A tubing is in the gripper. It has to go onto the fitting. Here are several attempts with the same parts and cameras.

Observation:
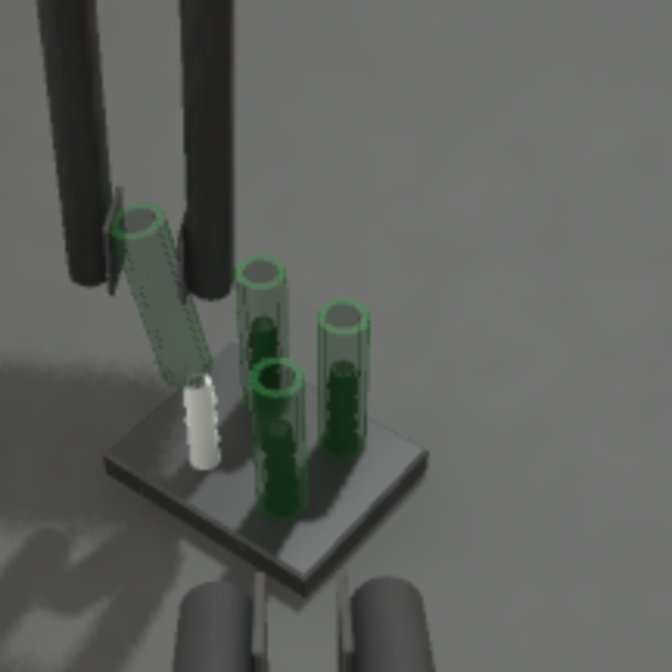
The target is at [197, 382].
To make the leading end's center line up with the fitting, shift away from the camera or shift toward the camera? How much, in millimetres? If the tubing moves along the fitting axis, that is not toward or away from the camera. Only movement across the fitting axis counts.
toward, 0.6 mm
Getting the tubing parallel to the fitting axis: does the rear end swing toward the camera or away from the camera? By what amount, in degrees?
toward, 2°
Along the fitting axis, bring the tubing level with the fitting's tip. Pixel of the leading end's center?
[189, 380]

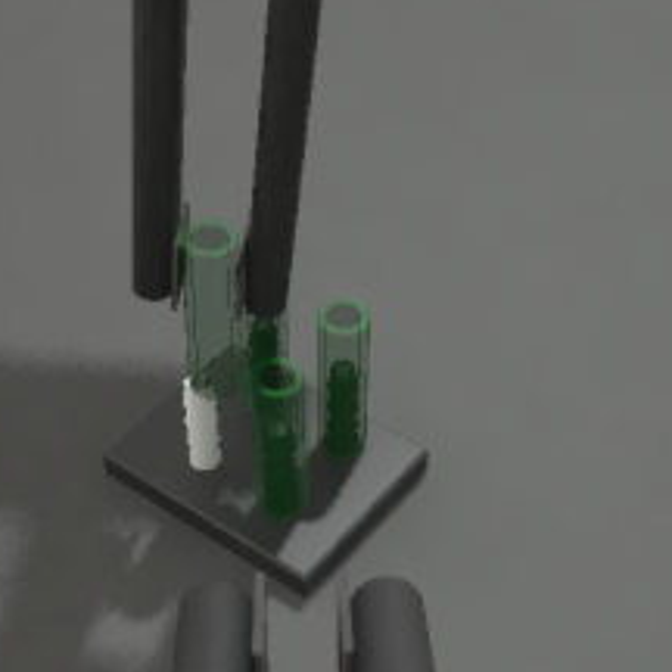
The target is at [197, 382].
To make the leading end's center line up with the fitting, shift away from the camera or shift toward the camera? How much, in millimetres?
away, 0.8 mm
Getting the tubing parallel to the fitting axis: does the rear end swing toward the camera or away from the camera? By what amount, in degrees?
0°
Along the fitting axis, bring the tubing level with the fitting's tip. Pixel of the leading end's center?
[215, 383]

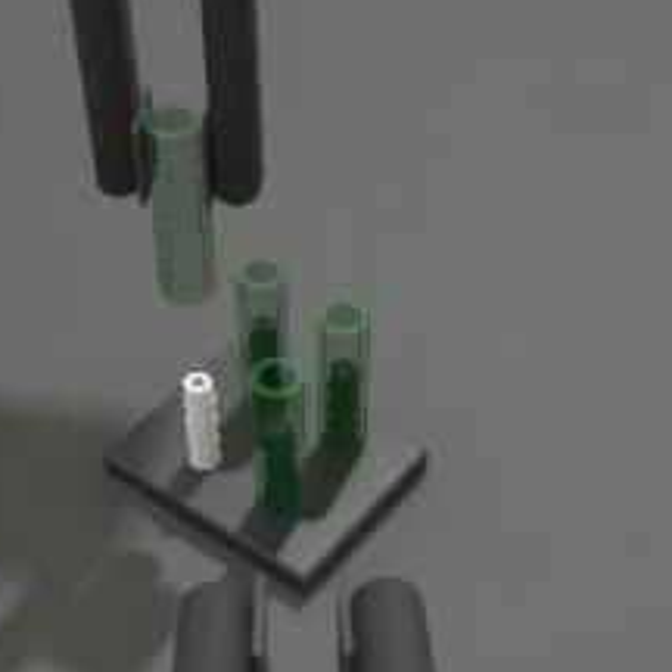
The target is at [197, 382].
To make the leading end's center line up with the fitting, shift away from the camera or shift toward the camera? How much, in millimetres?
0.0 mm
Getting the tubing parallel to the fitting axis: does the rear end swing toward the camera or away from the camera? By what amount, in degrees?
0°
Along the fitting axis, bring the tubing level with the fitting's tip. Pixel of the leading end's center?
[197, 382]

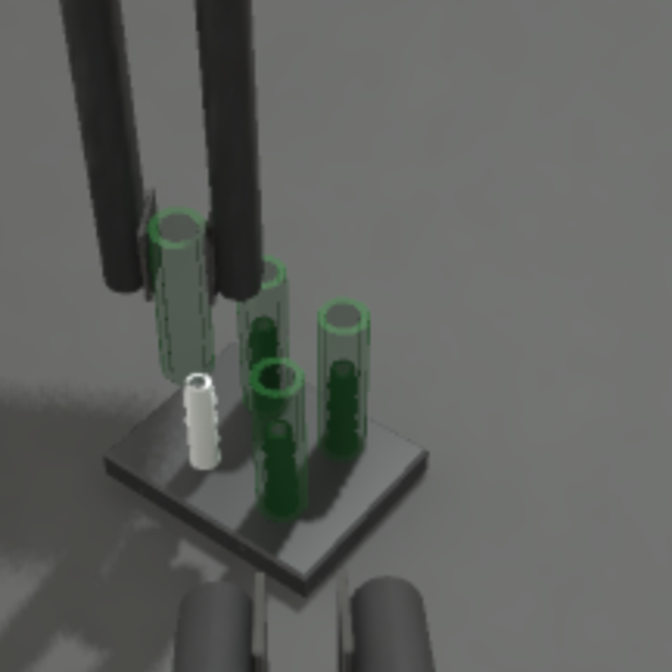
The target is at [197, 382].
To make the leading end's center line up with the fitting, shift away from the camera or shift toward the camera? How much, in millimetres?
away, 1.4 mm
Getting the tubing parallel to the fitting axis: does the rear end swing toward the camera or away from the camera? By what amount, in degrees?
away, 5°
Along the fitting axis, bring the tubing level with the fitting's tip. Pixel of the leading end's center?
[190, 388]

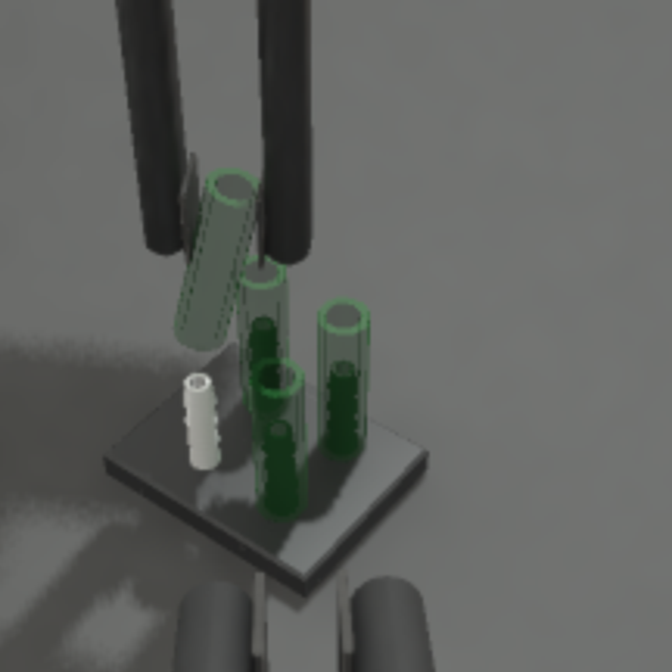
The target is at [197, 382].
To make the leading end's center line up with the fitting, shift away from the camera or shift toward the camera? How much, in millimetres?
toward, 5.0 mm
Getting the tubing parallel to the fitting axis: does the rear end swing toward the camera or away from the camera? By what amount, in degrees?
away, 2°
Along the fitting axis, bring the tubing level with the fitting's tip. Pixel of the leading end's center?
[202, 363]

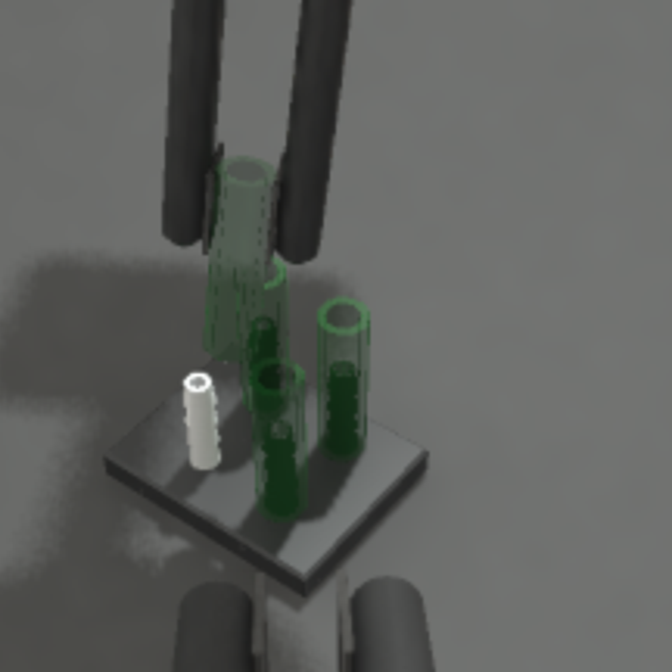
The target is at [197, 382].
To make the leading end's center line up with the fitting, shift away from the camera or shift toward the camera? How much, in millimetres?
away, 5.0 mm
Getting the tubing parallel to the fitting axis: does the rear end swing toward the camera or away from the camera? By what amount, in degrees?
toward, 8°
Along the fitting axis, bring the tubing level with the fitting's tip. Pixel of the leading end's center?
[234, 398]

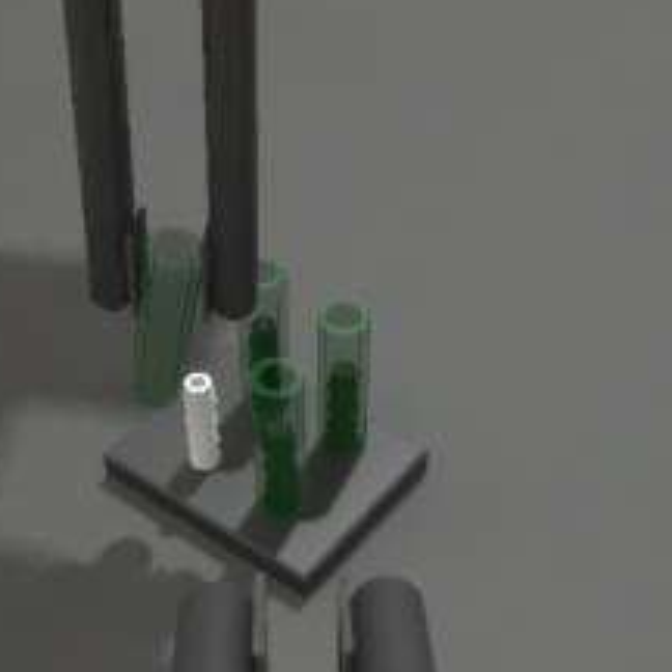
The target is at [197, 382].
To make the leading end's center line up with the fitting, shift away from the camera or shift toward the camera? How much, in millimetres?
away, 4.6 mm
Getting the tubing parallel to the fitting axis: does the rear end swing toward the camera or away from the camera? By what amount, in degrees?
away, 3°
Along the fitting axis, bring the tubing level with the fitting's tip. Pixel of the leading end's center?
[158, 403]

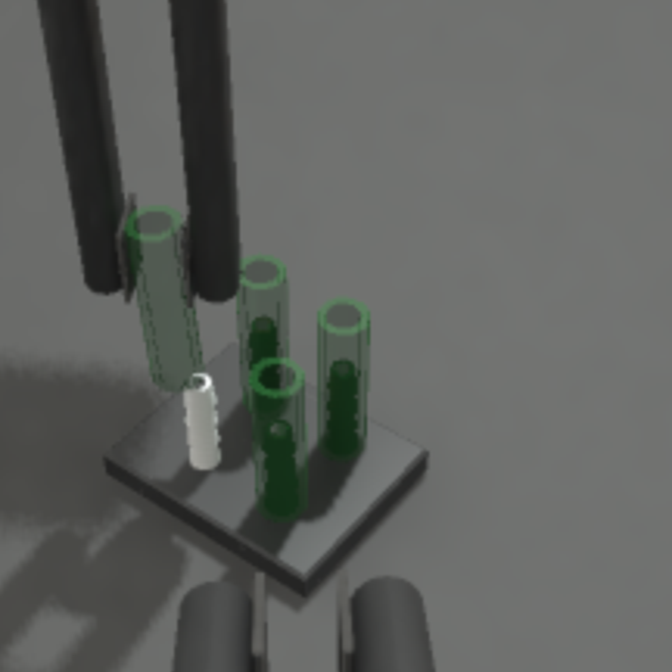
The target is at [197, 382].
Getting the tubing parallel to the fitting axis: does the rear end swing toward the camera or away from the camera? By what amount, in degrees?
toward, 2°
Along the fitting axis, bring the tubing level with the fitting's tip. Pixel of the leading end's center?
[179, 383]
